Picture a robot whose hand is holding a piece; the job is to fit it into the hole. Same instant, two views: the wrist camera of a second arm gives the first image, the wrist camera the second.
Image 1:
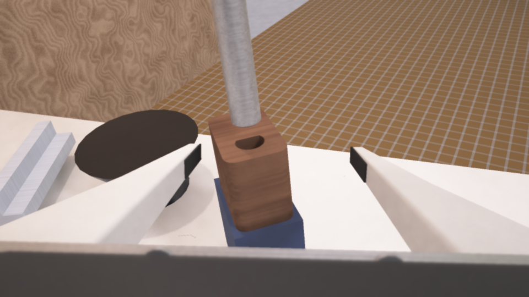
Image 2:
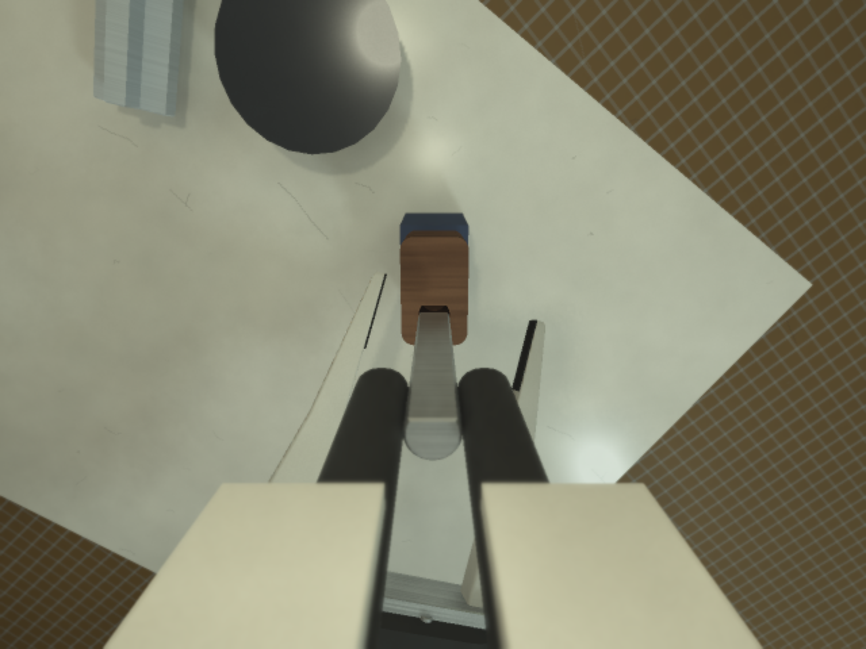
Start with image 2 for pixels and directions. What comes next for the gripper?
It's lined up and straight, so push it straight in.
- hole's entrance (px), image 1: [249, 141]
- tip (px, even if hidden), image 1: [246, 120]
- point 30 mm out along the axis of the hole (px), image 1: [240, 75]
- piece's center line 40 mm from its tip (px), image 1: [231, 22]
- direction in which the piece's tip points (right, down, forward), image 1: [0.11, 0.85, 0.52]
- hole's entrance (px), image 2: [434, 314]
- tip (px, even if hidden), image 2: [433, 320]
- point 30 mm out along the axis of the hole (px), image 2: [434, 334]
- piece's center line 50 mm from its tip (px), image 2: [433, 363]
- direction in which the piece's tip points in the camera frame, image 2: [0.00, -0.26, 0.97]
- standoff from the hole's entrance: 10.0 mm
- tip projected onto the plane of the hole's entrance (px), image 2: [433, 314]
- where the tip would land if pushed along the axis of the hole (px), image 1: [249, 141]
